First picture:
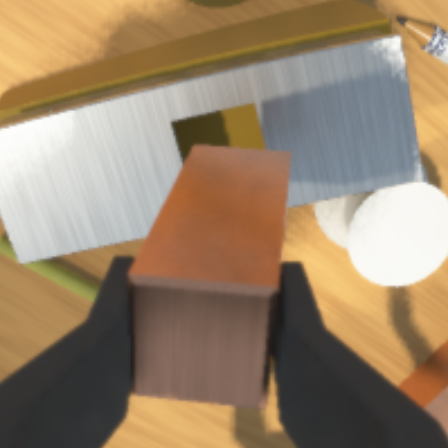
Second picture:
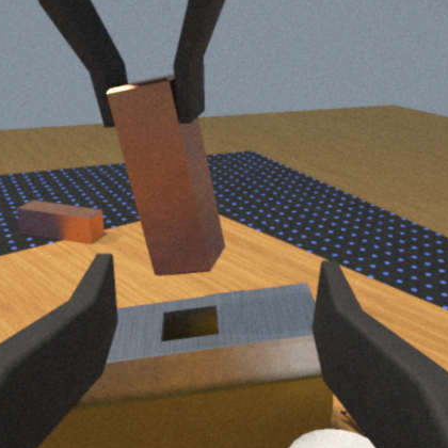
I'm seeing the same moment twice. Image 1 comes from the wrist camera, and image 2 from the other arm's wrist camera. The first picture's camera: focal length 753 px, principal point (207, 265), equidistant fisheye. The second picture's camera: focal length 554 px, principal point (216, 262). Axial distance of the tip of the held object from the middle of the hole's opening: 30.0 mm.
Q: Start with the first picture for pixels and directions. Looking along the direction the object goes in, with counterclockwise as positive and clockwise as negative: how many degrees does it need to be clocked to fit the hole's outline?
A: 16°
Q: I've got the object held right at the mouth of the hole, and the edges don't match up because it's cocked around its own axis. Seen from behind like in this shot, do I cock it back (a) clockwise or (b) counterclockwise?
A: b
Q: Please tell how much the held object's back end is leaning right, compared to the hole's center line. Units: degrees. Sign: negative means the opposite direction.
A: -5
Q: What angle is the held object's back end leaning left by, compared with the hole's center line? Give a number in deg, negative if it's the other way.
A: +5
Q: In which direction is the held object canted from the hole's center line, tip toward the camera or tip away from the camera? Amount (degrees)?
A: 3 degrees away
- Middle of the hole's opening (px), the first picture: (222, 151)
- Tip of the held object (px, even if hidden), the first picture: (240, 192)
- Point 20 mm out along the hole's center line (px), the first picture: (220, 176)
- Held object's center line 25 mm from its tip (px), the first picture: (230, 229)
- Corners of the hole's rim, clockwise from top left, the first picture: (170, 121), (254, 102), (273, 181), (192, 198)
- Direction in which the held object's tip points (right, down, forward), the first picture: [0.13, -0.44, 0.89]
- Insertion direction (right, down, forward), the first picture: [0.05, -0.48, 0.87]
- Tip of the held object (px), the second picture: (191, 263)
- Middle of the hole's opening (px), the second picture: (189, 322)
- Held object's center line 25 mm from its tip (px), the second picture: (178, 207)
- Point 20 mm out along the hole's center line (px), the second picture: (182, 283)
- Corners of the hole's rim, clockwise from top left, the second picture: (163, 312), (216, 305), (218, 334), (160, 341)
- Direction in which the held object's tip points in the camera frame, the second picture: [0.20, 0.91, 0.36]
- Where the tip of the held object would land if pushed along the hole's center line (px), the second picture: (201, 322)
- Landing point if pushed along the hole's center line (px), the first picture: (241, 152)
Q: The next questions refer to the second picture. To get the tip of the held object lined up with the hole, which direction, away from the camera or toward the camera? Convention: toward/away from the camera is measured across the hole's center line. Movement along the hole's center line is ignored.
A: Away
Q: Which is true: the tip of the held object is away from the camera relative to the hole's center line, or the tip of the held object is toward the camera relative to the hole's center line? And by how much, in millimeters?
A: 1.9 mm toward
